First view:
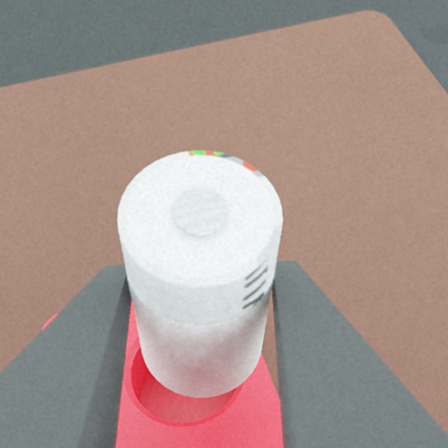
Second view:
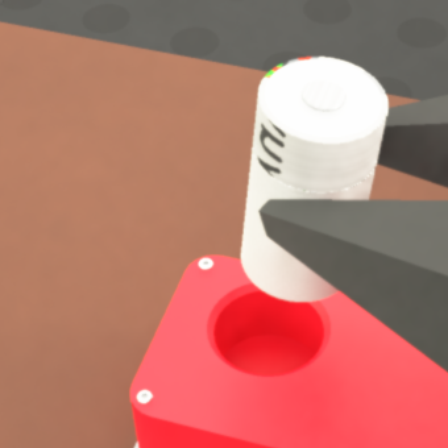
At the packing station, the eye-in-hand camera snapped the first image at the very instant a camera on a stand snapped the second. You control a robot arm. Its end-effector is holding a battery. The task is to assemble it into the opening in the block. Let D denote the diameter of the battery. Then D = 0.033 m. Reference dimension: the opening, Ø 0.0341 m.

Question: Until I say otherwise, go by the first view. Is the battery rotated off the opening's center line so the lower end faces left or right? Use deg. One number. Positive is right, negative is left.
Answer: -2
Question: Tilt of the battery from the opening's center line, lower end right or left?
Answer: Left
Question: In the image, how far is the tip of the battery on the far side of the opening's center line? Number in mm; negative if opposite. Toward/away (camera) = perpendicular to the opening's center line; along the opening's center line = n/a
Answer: -6.8
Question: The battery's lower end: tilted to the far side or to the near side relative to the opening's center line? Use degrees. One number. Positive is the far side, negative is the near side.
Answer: 5
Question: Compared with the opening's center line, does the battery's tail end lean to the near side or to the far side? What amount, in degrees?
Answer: Near side, 5 deg
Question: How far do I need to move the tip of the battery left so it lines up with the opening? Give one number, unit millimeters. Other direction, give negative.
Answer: 6.0
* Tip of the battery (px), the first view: x=201, y=339
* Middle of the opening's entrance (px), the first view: x=184, y=367
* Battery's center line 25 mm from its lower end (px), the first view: x=201, y=297
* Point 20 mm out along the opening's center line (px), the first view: x=179, y=335
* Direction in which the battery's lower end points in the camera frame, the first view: [-0.02, 0.55, 0.83]
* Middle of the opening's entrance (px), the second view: x=268, y=327
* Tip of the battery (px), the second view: x=297, y=259
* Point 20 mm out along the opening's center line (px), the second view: x=268, y=283
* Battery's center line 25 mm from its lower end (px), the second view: x=307, y=198
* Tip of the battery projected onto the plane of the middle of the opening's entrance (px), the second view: x=297, y=321
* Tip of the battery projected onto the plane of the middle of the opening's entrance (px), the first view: x=206, y=384
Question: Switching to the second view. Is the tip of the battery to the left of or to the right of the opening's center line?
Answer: Right
